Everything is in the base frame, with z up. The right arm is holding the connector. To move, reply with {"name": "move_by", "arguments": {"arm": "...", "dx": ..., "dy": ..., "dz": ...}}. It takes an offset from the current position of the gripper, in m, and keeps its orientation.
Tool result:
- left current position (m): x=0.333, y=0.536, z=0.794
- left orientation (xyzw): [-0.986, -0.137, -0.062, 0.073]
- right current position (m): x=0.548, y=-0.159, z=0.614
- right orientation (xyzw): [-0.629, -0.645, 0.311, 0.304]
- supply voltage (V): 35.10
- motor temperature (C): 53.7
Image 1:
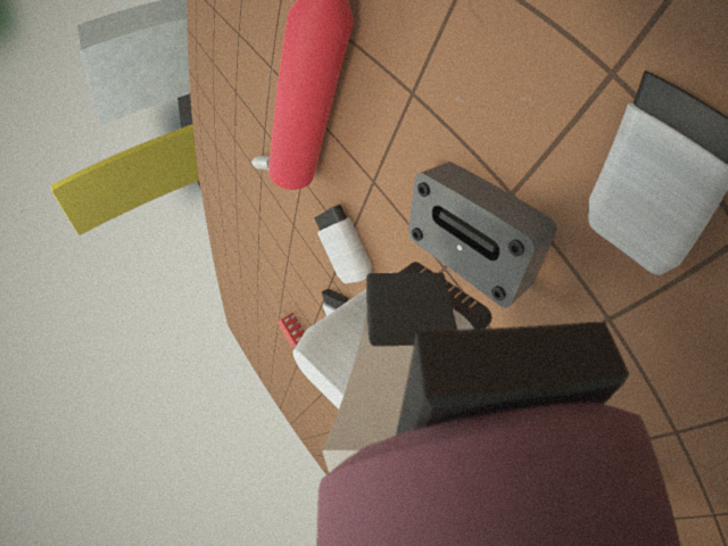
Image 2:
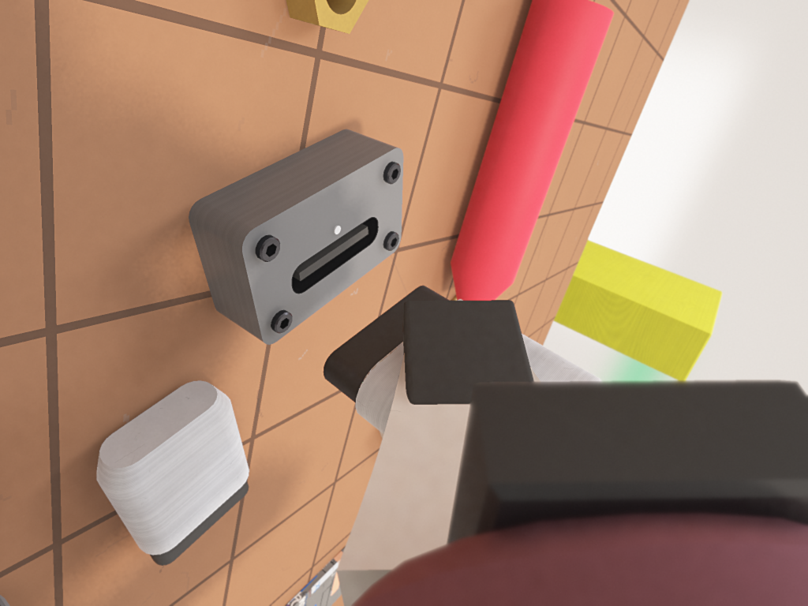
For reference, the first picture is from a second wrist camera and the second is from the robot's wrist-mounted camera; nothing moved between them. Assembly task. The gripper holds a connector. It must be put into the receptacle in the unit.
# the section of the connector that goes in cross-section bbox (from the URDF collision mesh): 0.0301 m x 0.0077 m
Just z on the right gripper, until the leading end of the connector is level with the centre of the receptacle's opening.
{"name": "move_by", "arguments": {"arm": "right", "dx": 0.000, "dy": 0.000, "dz": -0.025}}
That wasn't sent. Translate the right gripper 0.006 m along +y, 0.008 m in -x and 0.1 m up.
{"name": "move_by", "arguments": {"arm": "right", "dx": -0.008, "dy": 0.006, "dz": 0.100}}
